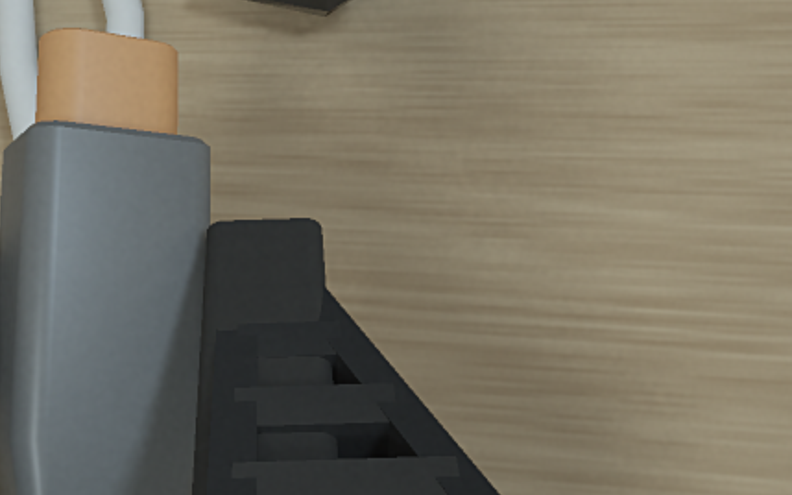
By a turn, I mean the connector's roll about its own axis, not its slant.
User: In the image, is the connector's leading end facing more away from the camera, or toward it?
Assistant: away
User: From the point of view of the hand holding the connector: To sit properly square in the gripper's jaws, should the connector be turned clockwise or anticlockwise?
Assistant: anticlockwise
